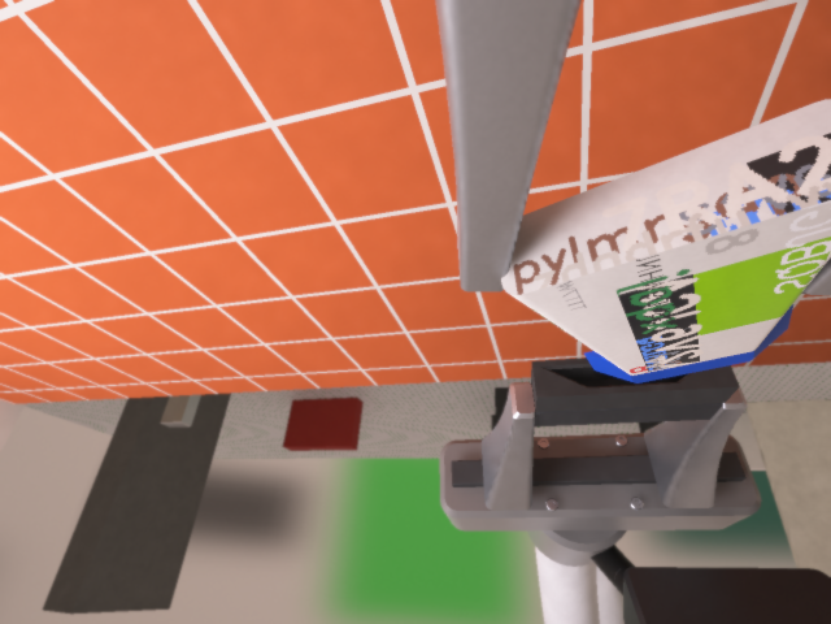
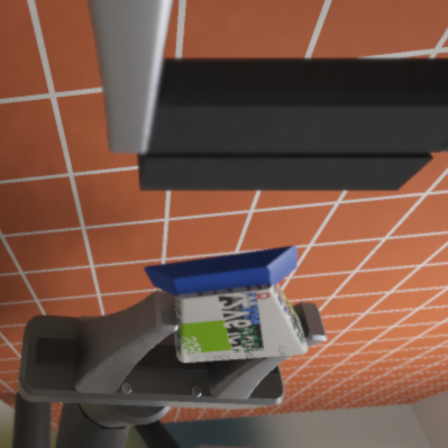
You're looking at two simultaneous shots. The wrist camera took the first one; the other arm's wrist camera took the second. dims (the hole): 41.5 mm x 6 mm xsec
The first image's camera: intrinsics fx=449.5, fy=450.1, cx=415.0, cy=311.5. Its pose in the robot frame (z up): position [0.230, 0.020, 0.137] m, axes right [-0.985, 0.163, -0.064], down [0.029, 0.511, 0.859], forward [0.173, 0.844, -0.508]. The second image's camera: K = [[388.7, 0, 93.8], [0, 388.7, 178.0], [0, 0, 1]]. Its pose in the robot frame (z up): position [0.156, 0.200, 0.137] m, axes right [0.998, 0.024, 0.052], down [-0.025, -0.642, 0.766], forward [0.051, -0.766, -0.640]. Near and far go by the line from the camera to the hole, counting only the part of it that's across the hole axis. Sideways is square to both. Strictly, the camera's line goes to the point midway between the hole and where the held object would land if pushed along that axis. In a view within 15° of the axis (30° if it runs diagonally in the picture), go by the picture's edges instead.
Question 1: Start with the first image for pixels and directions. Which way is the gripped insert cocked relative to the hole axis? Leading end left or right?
Right

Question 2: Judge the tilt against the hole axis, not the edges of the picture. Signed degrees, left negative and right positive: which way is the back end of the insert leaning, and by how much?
-13.6°

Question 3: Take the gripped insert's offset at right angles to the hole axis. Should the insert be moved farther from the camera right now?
Yes

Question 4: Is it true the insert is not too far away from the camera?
Yes

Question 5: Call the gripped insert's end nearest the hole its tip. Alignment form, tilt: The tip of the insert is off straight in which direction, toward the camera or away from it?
The tip is off straight by 15.7° away from the camera.

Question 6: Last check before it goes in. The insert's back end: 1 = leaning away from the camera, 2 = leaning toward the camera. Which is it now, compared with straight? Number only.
2

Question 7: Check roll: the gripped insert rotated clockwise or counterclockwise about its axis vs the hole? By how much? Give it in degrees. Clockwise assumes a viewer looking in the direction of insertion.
0.9° counterclockwise

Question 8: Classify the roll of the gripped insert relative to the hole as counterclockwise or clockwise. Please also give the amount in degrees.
0.9° counterclockwise
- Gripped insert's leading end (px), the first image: [687, 363]
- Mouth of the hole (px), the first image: [629, 373]
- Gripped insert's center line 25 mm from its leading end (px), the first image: [677, 312]
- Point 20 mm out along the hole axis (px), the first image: [646, 334]
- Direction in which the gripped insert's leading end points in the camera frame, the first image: [0.51, 0.44, 0.74]
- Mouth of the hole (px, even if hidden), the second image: [261, 168]
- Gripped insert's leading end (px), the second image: [217, 264]
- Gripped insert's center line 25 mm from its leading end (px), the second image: [227, 304]
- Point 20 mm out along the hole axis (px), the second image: [233, 217]
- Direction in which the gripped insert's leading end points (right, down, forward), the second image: [-0.34, -0.61, -0.71]
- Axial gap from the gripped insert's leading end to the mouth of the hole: 24.3 mm
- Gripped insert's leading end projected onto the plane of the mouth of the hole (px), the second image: [250, 211]
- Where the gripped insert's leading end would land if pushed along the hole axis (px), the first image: [658, 408]

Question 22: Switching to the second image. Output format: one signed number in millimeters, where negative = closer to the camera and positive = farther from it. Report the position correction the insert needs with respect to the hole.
11.1

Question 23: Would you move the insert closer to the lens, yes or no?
No

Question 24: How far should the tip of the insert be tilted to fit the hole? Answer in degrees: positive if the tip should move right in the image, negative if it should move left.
+18.8°

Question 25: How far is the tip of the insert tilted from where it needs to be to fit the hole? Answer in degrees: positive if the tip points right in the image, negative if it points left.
-18.8°
